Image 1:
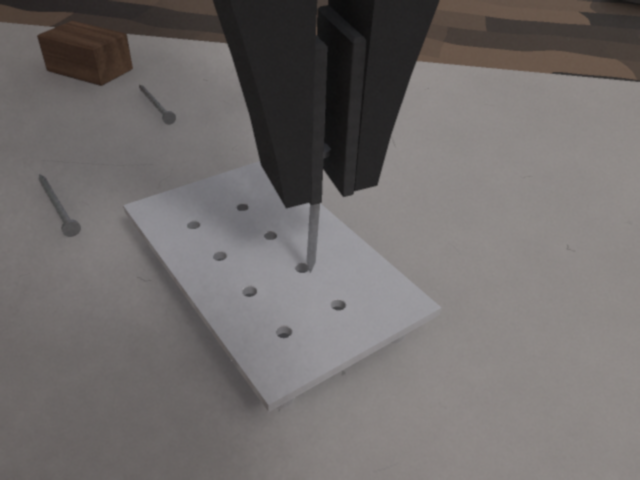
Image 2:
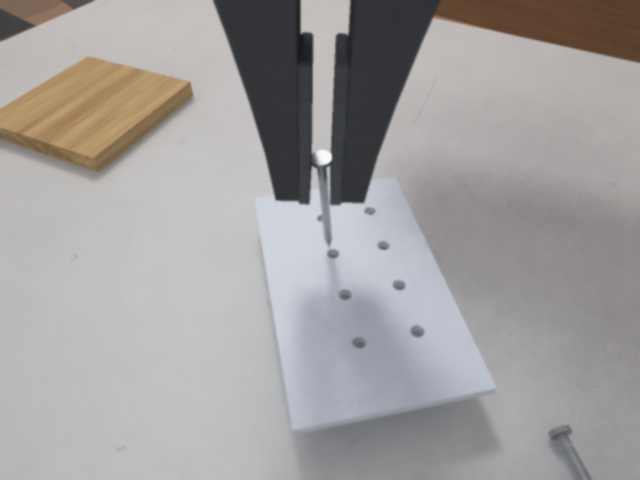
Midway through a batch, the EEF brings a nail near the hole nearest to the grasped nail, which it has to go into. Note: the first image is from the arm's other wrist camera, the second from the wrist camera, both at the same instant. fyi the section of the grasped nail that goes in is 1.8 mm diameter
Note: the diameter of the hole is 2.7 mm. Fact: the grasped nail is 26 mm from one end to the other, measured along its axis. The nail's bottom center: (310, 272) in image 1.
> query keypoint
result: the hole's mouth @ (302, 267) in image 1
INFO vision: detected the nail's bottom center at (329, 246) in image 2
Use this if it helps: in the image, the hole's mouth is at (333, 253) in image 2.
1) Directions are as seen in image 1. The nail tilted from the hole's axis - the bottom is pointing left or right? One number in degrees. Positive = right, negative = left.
-1
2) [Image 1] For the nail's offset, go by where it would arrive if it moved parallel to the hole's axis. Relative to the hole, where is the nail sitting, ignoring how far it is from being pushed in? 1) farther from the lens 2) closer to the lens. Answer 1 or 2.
2
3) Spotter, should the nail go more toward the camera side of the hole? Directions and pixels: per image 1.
No
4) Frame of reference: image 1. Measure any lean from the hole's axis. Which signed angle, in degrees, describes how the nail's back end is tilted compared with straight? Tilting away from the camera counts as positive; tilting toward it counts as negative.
+5°
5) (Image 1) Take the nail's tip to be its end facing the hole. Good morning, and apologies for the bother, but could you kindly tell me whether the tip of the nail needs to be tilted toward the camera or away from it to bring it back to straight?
Away
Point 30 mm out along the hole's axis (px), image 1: (306, 129)
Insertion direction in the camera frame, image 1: [-0.04, 0.77, 0.64]
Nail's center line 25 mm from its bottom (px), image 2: (321, 162)
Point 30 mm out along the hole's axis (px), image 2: (333, 142)
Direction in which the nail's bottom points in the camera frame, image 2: [0.07, 0.64, 0.77]
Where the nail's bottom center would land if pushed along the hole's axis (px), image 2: (329, 247)
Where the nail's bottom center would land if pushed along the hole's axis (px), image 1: (310, 273)
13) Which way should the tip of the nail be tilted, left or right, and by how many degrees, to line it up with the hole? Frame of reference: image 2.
Left, 3 degrees
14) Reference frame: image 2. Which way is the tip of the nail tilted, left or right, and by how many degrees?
Right, 3 degrees
